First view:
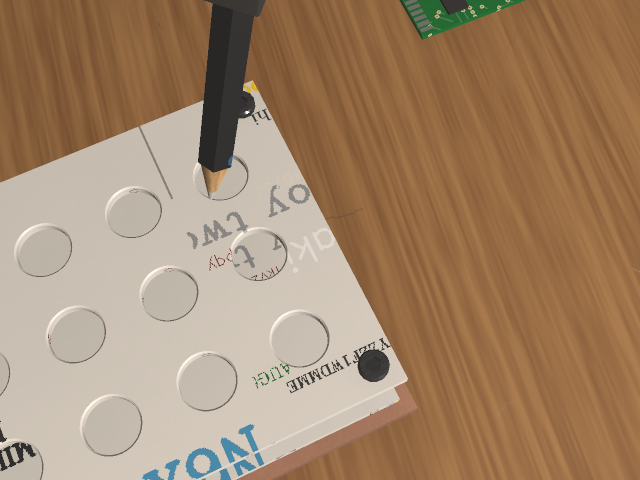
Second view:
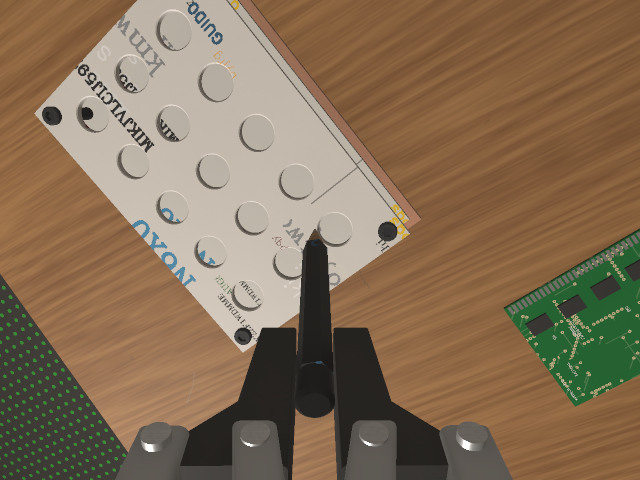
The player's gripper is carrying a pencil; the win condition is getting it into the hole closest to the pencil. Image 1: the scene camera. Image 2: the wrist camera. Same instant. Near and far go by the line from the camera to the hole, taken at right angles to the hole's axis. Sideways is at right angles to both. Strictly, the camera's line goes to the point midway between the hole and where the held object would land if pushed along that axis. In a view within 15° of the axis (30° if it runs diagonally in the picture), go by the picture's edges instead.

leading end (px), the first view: (210,197)
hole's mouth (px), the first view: (220,174)
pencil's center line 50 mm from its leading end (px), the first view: (228,53)
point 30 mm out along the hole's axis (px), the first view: (205,109)
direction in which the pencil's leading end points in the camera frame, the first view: [-0.17, 0.48, 0.86]
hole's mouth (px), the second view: (334,229)
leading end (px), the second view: (315,229)
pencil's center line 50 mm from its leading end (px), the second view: (314,302)
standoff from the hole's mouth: 2 mm
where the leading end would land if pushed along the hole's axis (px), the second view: (315,228)
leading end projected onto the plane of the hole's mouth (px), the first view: (211,201)

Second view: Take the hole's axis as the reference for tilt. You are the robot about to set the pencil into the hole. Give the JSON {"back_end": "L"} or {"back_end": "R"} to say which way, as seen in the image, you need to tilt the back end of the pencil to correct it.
{"back_end": "L"}

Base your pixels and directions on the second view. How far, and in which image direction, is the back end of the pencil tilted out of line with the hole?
12° to the right

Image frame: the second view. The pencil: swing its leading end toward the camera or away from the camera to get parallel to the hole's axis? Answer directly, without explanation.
away

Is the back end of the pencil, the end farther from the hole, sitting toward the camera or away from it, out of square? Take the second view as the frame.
Away from it

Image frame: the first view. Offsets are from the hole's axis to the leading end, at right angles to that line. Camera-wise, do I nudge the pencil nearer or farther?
farther

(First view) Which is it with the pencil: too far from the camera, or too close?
Too close to the camera, 6 mm.

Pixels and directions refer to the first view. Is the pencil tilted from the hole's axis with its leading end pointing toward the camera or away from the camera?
toward

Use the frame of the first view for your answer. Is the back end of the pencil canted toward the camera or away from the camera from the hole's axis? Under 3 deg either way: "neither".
away
